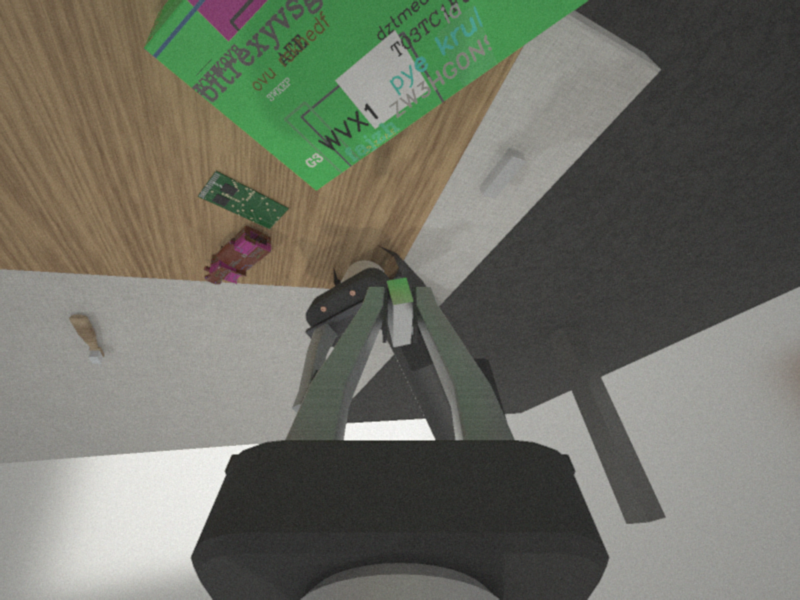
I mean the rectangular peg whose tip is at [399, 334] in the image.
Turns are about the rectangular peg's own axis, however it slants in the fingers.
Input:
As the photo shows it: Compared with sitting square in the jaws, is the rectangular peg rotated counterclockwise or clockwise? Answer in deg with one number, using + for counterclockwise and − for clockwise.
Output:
13
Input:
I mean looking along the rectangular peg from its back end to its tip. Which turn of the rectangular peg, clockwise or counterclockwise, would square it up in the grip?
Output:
Clockwise
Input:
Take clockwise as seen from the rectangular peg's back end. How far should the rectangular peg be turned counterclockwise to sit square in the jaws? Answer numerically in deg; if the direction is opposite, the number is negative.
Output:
-13
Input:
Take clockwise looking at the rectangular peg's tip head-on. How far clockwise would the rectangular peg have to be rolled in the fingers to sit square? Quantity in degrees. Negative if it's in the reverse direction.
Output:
-13
